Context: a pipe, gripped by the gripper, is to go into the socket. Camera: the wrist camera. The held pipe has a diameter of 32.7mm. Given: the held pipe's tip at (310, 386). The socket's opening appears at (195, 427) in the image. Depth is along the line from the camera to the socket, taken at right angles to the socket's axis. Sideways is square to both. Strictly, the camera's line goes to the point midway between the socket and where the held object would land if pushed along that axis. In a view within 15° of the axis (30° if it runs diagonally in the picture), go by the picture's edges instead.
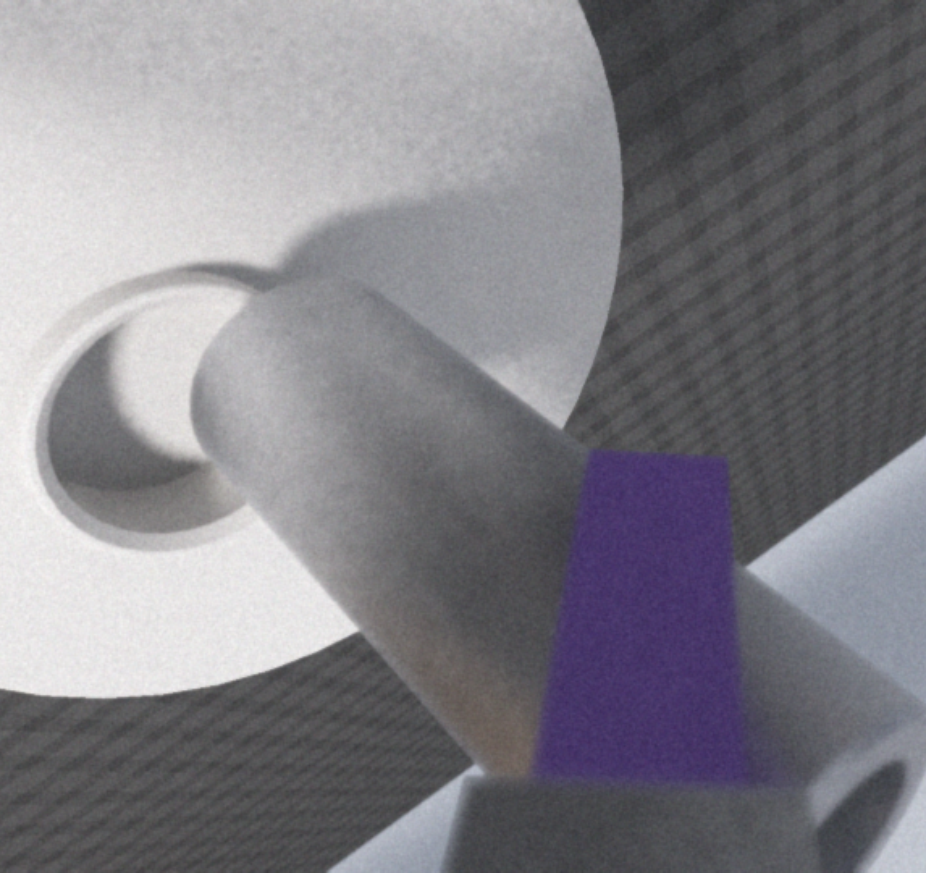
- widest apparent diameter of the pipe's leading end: 240 px
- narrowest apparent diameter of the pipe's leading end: 190 px
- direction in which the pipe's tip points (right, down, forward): [-0.70, -0.47, 0.54]
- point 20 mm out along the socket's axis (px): (262, 485)
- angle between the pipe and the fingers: 45°
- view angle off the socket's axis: 33°
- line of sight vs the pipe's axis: 39°
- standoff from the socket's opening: 11.5 mm
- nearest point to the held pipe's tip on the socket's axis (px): (232, 459)
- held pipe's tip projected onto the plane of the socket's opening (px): (271, 358)
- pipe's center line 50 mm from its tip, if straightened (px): (537, 545)
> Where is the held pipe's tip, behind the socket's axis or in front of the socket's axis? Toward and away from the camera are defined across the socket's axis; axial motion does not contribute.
behind
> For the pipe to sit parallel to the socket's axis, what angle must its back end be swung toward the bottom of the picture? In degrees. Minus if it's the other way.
-5
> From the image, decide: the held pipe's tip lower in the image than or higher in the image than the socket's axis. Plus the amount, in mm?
higher, 14.2 mm
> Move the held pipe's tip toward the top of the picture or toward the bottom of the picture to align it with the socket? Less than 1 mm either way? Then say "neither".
down
